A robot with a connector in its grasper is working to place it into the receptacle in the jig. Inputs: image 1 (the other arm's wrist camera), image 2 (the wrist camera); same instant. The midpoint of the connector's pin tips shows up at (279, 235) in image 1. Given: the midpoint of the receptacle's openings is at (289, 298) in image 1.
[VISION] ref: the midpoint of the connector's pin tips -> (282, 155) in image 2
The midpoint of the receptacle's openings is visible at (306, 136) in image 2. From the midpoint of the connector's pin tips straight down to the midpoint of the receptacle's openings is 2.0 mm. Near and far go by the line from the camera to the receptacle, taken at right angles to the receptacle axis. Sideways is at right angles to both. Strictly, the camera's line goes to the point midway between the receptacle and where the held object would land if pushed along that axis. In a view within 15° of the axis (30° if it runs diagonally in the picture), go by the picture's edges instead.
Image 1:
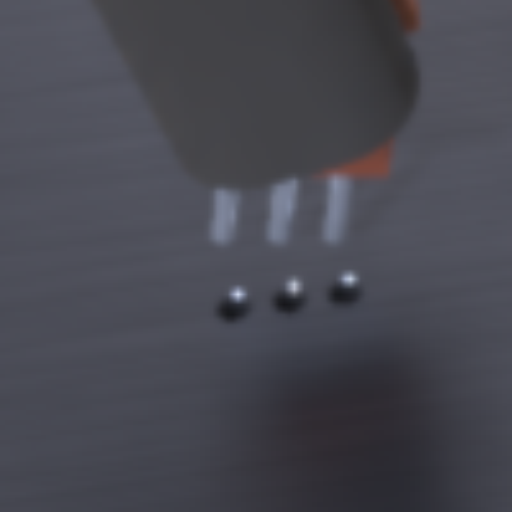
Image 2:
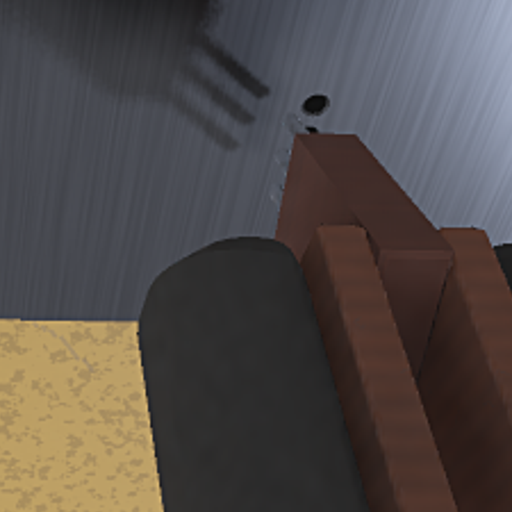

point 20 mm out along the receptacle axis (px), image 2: (411, 363)

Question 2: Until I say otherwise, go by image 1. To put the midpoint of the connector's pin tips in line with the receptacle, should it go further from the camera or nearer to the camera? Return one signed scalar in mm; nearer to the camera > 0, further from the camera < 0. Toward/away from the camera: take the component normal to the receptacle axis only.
2.1

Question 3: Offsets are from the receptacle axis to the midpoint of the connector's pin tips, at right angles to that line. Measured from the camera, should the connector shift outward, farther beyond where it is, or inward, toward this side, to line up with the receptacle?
Inward
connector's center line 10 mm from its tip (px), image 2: (334, 231)

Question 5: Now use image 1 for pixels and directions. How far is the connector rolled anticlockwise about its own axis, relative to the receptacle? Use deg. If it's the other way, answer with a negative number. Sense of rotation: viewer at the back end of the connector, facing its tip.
0
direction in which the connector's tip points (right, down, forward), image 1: [-0.18, 0.72, 0.67]
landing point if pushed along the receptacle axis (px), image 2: (274, 137)

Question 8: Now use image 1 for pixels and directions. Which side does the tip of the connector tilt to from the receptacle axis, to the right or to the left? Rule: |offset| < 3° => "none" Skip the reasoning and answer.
left

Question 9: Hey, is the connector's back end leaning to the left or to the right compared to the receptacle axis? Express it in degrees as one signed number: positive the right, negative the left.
12
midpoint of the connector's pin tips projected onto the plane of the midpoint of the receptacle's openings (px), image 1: (285, 264)
